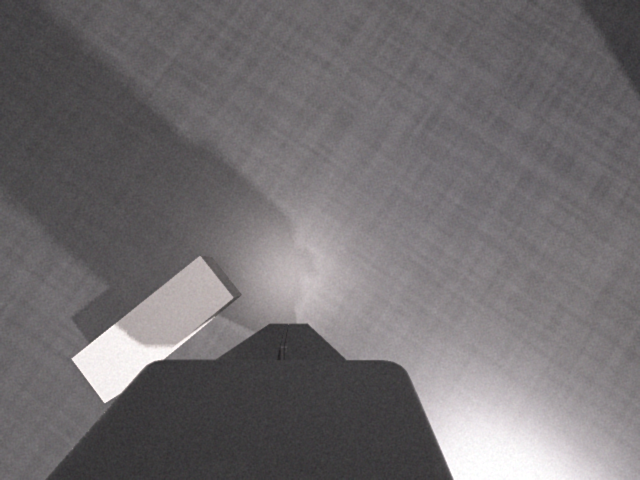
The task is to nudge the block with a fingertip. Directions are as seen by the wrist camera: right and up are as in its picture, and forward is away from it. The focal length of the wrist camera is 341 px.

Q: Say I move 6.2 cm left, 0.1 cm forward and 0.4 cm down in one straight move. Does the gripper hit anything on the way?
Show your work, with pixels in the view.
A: Path of the gripper's tip: (289, 336) to (161, 344)
Height above the table: 0.8 cm to 0.7 cm
After 3.3 cm, a finger hits the block at (187, 334).
Answer: Yes
